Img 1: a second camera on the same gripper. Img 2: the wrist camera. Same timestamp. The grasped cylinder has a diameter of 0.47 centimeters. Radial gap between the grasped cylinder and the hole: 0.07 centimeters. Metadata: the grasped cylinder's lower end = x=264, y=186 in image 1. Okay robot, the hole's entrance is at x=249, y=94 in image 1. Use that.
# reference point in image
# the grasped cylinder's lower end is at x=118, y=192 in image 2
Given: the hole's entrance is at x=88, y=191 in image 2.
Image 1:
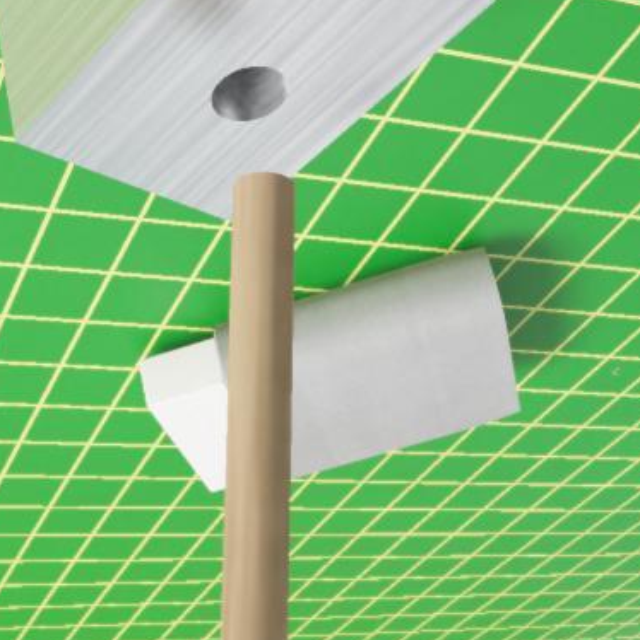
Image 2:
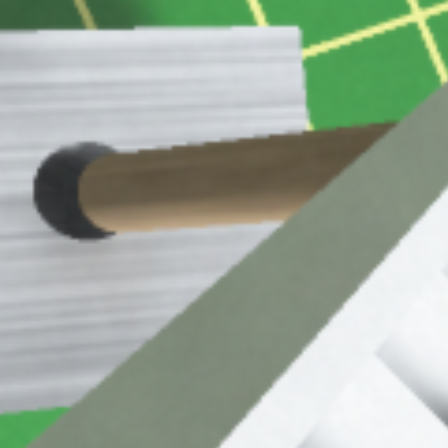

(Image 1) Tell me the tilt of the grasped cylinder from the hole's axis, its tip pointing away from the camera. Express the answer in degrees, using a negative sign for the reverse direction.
-9
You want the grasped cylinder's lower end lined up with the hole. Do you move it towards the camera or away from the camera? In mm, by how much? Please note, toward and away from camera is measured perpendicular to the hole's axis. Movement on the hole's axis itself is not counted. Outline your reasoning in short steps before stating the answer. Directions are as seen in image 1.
Tip at x=264, y=186, hole at x=249, y=94
Gap along the axis ≈ 9.1 mm
Pushed straight in, it lands at x=241, y=92
Its miss has a component of 3.8 px towards the camera
Scale that way ≈ 8.58 px/mm
Offset = 3.8 / 8.58 = 0.4 mm
Answer: 0.4 mm away
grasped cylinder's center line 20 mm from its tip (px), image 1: x=258, y=440
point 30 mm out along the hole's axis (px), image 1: x=331, y=428
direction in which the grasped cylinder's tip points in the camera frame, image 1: [0.02, -0.98, 0.22]
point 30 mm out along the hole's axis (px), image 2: x=188, y=152
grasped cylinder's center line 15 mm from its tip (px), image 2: x=250, y=180
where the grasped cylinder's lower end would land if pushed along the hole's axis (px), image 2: x=92, y=202
